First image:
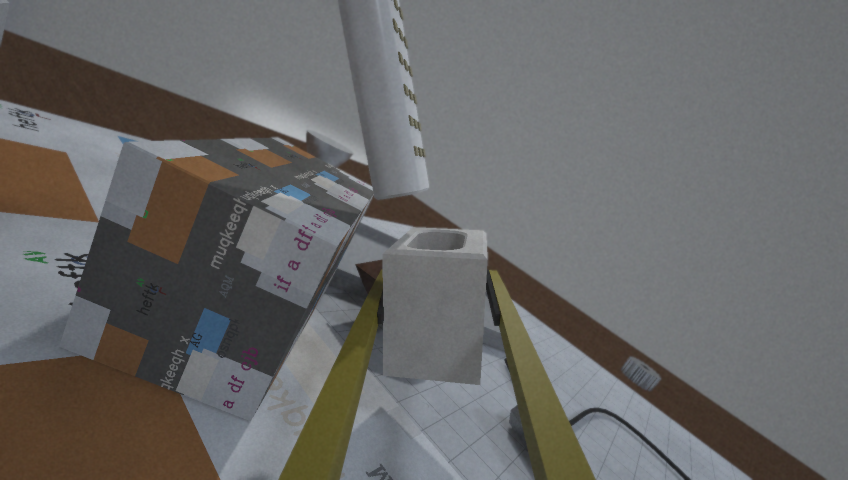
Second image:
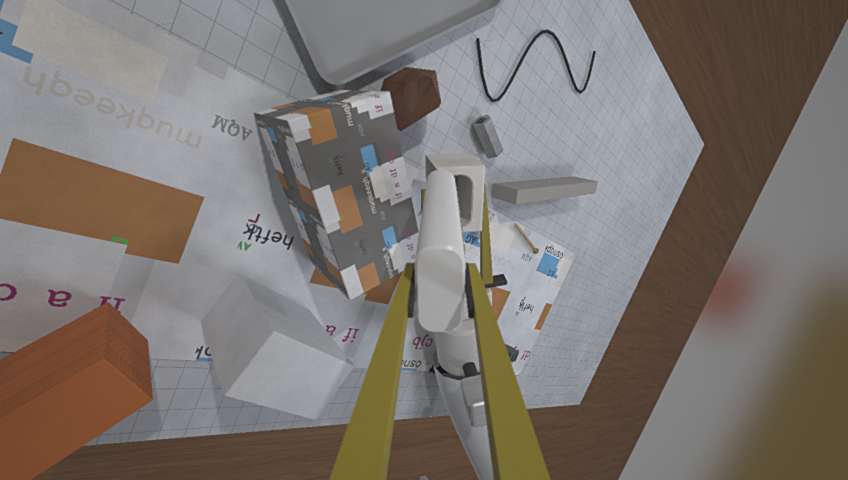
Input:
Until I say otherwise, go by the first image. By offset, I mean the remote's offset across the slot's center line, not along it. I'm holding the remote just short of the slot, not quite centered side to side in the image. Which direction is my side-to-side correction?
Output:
Rightward.
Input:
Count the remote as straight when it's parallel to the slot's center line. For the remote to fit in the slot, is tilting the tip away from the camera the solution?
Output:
Yes
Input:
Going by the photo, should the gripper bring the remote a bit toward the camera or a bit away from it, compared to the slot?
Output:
A bit toward the camera, 12.6 mm.
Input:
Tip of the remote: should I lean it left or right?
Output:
Left.
